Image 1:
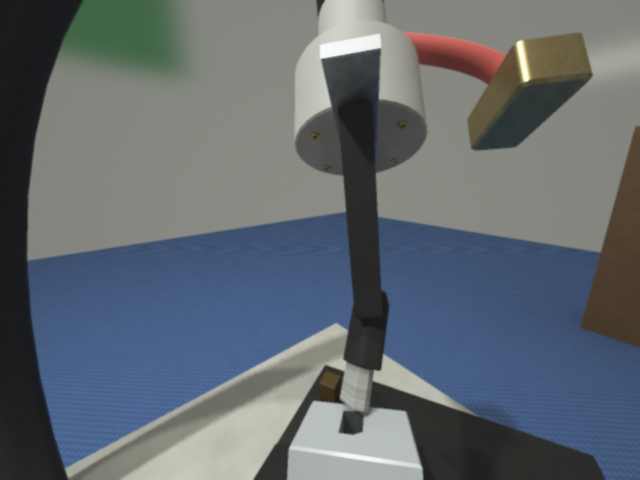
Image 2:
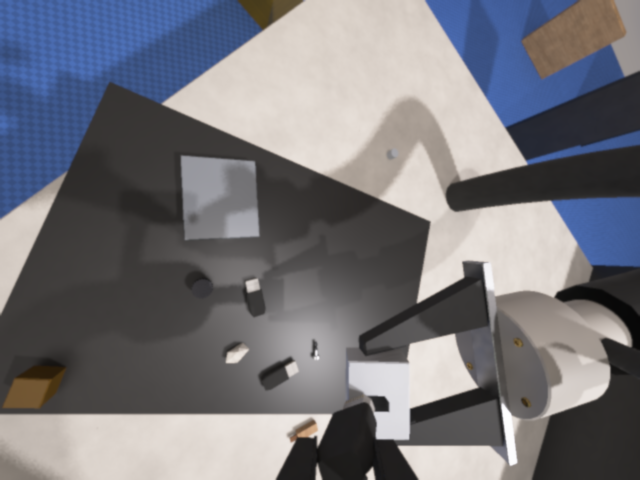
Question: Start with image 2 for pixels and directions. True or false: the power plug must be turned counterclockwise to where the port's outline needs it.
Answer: False
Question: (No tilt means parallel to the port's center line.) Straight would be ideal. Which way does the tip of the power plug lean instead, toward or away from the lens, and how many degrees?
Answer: Away from the lens, 12°
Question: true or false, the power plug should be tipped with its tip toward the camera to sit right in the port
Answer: true
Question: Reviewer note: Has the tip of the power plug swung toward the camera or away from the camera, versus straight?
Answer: The tip has swung 12° away from the camera.
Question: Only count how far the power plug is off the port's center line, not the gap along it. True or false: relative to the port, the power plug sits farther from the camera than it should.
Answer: False
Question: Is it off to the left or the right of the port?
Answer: left
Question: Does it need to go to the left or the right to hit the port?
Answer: right
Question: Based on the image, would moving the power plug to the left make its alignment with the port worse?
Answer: Yes
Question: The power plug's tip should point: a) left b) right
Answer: a
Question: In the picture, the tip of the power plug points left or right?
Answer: right
